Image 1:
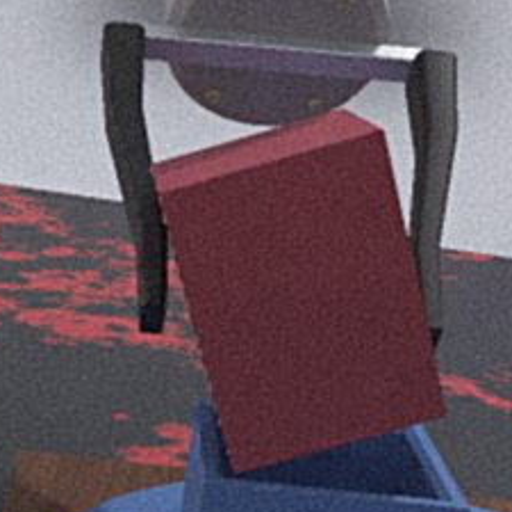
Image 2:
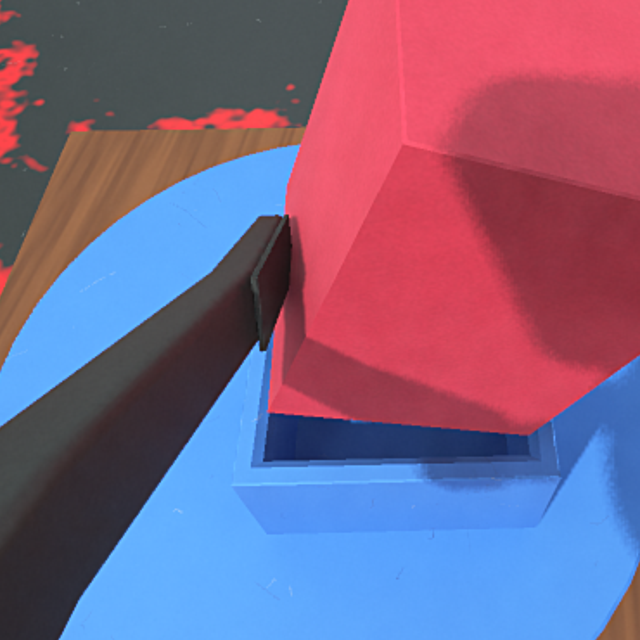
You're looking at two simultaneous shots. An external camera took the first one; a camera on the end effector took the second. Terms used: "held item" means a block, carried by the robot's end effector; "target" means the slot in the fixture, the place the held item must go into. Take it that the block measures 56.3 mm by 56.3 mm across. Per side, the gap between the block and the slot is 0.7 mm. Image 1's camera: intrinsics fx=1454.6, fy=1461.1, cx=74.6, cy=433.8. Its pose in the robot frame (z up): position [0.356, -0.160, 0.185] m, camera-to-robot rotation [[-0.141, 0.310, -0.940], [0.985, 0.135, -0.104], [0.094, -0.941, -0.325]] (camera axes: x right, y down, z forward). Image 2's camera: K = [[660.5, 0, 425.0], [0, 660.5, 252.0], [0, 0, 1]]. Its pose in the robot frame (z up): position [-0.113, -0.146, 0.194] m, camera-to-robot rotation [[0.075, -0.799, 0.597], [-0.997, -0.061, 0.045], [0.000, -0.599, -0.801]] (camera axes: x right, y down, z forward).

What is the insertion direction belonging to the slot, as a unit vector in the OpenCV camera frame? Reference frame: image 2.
[0.00, 0.60, 0.80]

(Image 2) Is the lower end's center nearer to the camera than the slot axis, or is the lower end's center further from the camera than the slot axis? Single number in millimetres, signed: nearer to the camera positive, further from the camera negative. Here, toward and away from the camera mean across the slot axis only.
-1.6

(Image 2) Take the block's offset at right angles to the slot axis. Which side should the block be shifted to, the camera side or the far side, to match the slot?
The camera side, 1.6 mm.

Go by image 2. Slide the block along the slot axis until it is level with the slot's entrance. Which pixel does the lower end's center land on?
[402, 330]

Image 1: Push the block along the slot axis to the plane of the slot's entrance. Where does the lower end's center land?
[317, 451]

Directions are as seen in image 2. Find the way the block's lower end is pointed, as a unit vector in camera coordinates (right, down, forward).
[-0.37, 0.56, 0.75]

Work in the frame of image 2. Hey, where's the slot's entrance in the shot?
[396, 336]

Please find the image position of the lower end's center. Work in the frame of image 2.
[401, 306]

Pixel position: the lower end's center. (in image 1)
[323, 414]

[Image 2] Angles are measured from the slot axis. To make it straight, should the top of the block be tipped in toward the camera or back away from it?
It should be tipped 2 degrees back away from the camera.

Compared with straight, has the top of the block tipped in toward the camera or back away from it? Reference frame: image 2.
It has tipped 2 degrees in toward the camera.

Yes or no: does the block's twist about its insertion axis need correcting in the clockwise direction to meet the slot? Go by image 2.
Yes

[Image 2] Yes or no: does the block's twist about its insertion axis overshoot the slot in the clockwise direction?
No

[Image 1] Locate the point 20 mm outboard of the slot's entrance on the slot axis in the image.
[332, 381]

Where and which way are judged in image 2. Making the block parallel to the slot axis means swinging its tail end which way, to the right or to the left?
left

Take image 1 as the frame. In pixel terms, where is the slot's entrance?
[321, 450]

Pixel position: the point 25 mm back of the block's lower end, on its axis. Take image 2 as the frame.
[444, 244]

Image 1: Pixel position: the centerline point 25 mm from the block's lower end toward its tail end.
[302, 329]

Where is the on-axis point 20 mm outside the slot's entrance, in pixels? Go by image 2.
[393, 290]

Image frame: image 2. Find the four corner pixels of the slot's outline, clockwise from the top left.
[288, 243], [505, 239], [531, 452], [261, 458]
